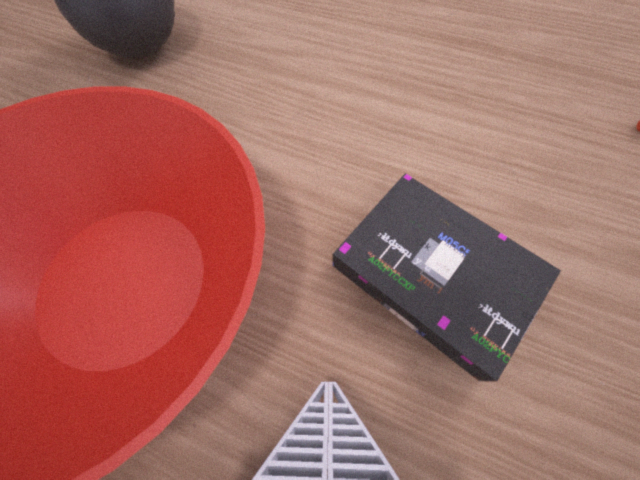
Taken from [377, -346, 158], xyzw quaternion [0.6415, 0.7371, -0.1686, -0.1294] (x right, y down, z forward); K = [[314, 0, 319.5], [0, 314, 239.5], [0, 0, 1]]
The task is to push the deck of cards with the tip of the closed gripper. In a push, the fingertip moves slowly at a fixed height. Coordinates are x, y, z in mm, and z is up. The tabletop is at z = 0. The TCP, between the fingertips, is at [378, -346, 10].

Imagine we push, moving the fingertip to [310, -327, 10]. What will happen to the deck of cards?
It slides, and turns clockwise by about 25° (seen from above).

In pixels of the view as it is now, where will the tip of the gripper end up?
[384, 245]

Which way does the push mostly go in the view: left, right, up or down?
up
